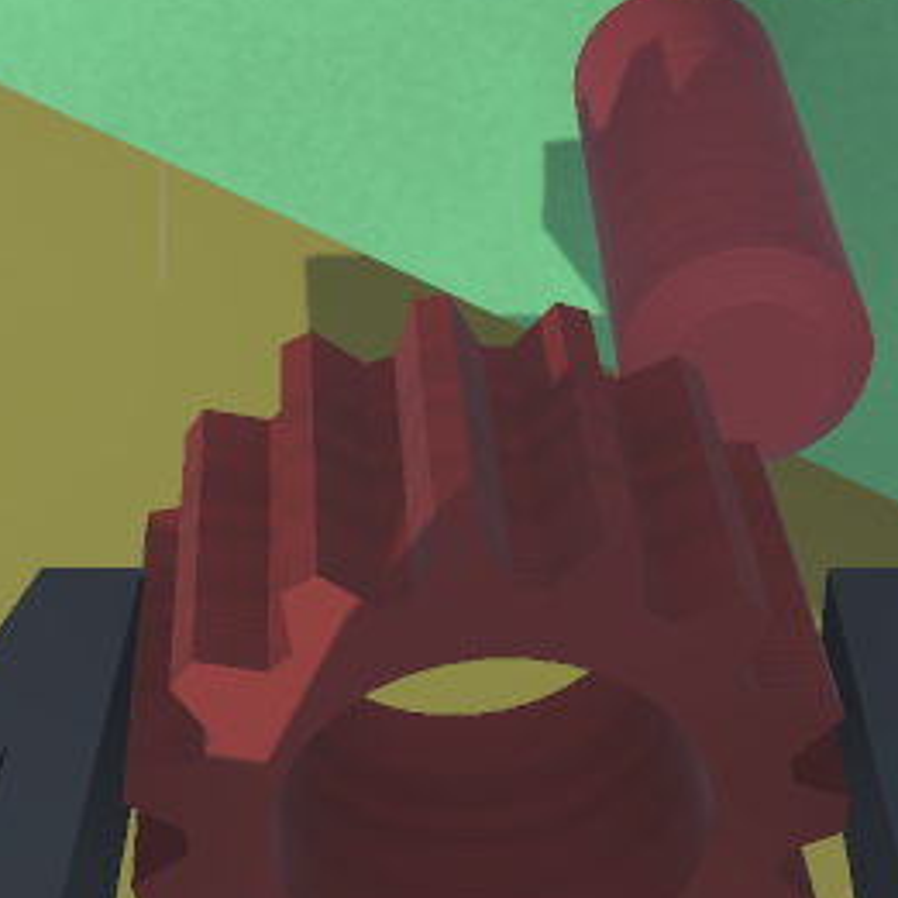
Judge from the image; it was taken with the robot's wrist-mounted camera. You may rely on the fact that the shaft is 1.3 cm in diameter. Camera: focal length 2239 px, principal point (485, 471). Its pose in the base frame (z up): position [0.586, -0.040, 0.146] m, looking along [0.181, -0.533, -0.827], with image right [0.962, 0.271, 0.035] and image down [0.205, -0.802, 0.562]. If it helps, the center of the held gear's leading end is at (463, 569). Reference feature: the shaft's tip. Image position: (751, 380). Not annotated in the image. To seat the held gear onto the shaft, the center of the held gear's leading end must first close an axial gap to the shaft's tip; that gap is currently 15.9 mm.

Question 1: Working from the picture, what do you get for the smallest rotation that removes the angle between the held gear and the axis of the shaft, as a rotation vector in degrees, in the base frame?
[0, -2, 0]

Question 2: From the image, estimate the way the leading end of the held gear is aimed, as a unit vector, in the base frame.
[-0.04, 0.00, -1.00]

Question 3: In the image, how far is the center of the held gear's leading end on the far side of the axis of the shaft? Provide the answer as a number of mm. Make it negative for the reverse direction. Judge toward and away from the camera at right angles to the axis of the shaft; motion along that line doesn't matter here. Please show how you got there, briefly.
Leading end at (463, 569), shaft at (751, 380)
Gap along the axis ≈ 15.9 mm
Pushed straight on, it lands at (454, 377)
Its miss has a component of 48.3 px nearer to the camera
Scale that way ≈ 17.01 px/mm
Offset = 48.3 / 17.01 = 2.8 mm
Answer: -2.8

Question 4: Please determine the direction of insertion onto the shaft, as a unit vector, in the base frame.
[0.00, 0.00, -1.00]

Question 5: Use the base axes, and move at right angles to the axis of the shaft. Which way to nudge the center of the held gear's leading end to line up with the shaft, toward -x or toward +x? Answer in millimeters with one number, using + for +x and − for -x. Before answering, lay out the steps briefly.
Move to the right ≈ 14.5 mm, along [0.91, 0.42, 0.00]
Move further from the camera ≈ 2.8 mm, along [0.42, -0.91, 0.00]
x: 14.5 × 0.91 + 2.8 × 0.42 = 14.4 mm
Answer: 14.4

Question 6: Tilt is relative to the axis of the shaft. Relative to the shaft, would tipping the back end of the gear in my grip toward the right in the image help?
No

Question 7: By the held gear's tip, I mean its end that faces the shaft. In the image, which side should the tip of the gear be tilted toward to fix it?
Right
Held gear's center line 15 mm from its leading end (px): (490, 806)
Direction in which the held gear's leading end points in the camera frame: [-0.08, -0.57, 0.82]
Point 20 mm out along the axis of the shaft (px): (814, 629)
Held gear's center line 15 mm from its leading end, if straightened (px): (474, 804)
